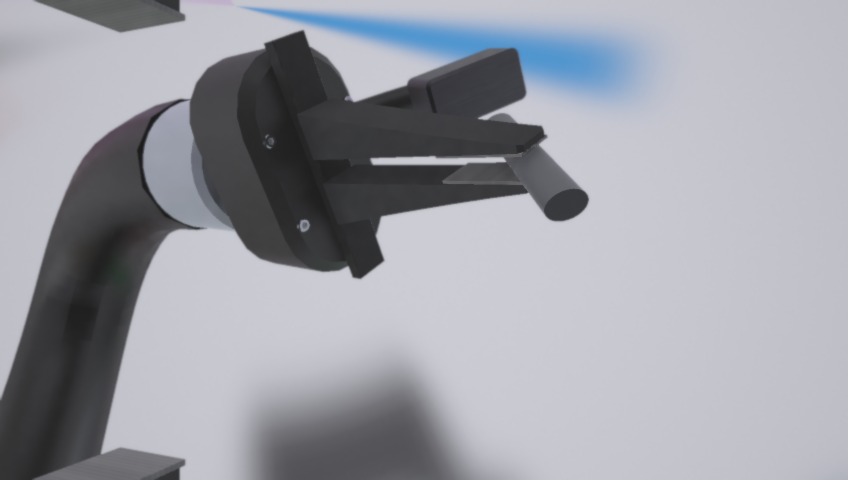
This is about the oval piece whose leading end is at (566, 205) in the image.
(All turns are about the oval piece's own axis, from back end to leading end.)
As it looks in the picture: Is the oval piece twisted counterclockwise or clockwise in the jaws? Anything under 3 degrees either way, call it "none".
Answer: Counterclockwise
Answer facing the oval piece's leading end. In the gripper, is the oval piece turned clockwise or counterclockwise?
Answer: Counterclockwise
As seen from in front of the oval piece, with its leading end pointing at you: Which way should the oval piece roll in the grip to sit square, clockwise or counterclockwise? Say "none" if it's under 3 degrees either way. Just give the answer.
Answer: Clockwise
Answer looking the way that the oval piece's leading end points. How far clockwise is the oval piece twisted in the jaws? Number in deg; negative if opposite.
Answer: 6
